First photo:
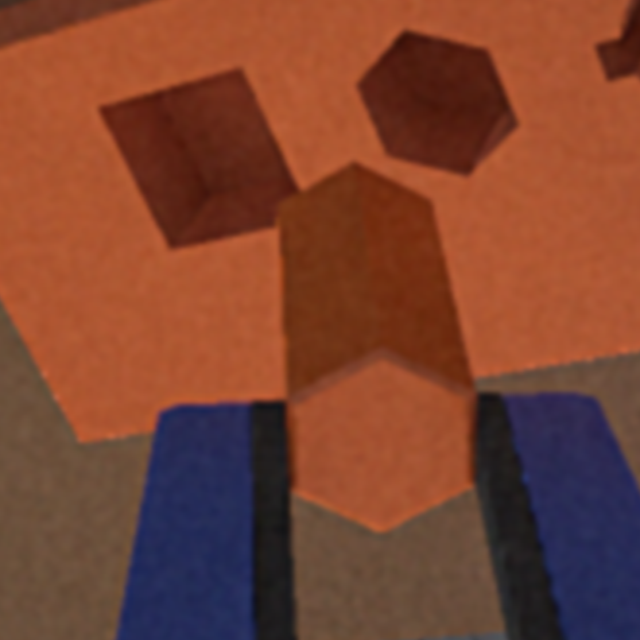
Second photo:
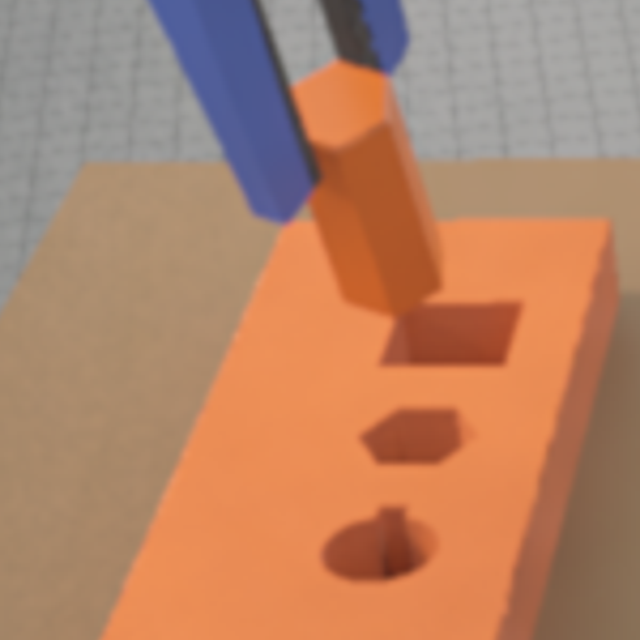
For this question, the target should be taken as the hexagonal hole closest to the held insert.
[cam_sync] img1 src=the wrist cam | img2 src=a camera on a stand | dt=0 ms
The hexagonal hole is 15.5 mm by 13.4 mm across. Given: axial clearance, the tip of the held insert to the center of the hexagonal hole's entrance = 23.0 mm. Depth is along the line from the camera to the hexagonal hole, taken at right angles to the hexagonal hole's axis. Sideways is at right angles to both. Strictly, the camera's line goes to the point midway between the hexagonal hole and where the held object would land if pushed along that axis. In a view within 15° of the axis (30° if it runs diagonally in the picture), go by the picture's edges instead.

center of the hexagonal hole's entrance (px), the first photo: (436, 104)
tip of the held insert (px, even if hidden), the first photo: (354, 239)
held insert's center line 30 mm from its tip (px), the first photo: (380, 429)
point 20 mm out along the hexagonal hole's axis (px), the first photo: (368, 217)
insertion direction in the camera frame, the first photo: [0.35, -0.54, 0.76]
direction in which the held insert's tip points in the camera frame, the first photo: [-0.01, -0.45, 0.89]
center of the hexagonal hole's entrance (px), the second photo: (417, 436)
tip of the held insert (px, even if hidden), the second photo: (394, 276)
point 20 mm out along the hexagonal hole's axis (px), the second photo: (398, 298)
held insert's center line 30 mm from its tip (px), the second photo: (340, 116)
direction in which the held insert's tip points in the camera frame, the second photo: [0.09, 0.57, 0.82]
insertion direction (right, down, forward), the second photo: [0.05, 0.84, 0.54]
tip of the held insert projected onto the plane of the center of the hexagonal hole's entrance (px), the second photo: (416, 434)
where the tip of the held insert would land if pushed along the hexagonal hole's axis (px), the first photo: (433, 107)

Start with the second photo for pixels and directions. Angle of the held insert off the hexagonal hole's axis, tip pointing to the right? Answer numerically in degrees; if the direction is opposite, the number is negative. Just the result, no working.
7

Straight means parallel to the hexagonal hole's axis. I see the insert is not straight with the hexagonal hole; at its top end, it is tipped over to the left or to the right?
It is tipped to the left.

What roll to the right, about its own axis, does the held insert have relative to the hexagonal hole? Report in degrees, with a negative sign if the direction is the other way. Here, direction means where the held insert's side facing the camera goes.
-23

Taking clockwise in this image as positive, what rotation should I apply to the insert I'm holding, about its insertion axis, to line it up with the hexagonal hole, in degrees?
-23°

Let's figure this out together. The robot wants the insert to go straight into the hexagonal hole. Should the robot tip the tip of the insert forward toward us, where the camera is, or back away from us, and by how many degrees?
Forward toward us, 22 degrees.

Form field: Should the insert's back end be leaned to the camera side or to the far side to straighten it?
The back end should be leaned 22° to the far side.
